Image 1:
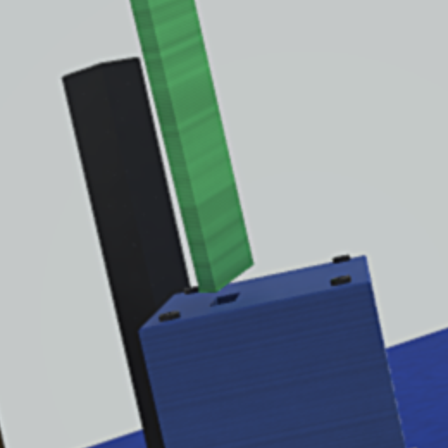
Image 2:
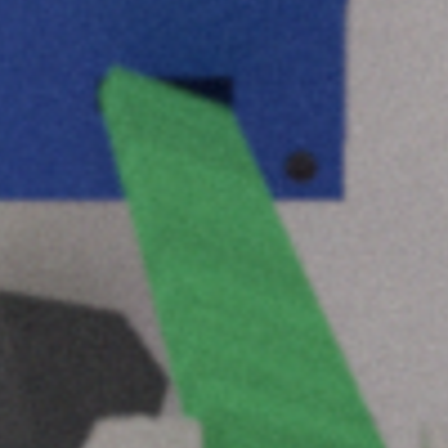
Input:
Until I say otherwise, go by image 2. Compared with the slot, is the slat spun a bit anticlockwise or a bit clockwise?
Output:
clockwise
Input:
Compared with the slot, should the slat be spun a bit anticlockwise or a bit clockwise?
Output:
anticlockwise
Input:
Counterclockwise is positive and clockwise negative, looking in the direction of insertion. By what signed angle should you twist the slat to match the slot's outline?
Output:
+28°
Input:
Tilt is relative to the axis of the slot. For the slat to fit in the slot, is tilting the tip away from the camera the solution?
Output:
No
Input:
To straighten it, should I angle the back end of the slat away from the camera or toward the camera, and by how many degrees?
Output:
Away from the camera, 2 degrees
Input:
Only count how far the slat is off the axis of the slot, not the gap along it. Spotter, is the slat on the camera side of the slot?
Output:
Yes
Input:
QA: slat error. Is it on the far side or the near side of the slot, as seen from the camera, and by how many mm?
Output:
Near side, 1.4 mm
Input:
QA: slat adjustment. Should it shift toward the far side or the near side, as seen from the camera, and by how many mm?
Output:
Far side, 1.4 mm
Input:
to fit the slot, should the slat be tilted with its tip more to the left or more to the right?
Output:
right
